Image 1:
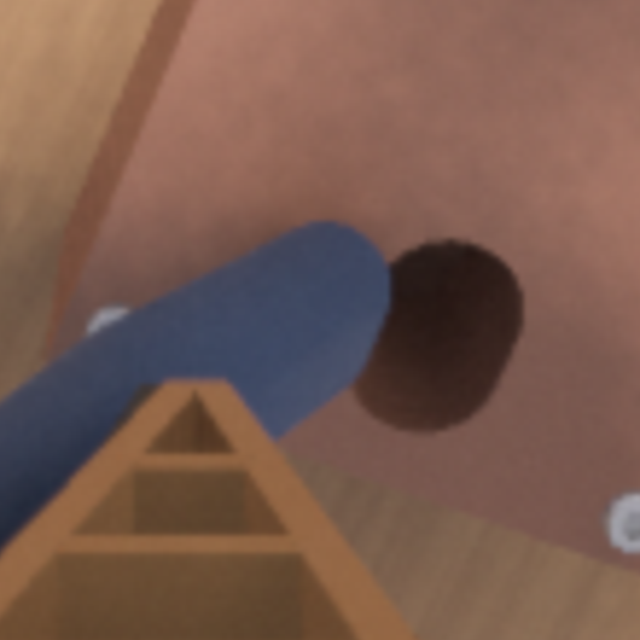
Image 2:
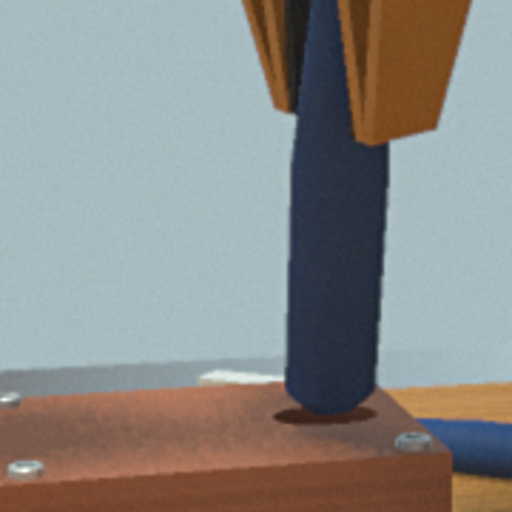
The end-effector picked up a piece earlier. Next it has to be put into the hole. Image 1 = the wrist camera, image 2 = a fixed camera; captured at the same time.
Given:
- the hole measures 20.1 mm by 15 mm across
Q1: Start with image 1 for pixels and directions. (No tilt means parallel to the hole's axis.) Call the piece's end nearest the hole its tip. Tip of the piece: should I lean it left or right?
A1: Left.
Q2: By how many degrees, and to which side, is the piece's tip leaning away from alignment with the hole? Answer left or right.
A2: 19 degrees, right
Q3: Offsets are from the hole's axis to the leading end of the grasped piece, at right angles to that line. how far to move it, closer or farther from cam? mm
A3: farther, 7.5 mm
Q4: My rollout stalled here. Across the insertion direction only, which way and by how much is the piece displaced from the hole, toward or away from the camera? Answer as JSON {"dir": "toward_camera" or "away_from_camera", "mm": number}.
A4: {"dir": "toward_camera", "mm": 7.5}
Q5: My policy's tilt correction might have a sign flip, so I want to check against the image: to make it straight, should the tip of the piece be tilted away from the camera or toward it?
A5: The tip should be tilted toward the camera.
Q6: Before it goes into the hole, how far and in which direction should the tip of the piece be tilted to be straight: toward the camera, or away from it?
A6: 14° toward the camera
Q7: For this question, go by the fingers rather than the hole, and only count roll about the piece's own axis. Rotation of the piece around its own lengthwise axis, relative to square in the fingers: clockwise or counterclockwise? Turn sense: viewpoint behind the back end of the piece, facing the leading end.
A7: Clockwise
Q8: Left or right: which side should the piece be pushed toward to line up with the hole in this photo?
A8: right
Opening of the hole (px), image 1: (435, 337)
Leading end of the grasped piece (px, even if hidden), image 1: (331, 302)
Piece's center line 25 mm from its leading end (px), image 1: (237, 360)
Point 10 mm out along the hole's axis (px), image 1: (445, 380)
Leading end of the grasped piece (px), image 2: (329, 403)
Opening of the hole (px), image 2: (325, 415)
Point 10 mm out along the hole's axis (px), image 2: (324, 363)
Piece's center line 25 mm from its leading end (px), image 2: (334, 288)
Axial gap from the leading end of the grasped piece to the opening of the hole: 5.2 mm
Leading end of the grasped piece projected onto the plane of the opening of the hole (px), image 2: (330, 430)
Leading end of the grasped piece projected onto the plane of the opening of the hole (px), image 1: (328, 281)
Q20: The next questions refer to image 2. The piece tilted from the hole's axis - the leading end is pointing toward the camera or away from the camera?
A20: Away
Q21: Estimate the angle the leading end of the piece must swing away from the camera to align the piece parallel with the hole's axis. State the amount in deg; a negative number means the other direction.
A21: -23
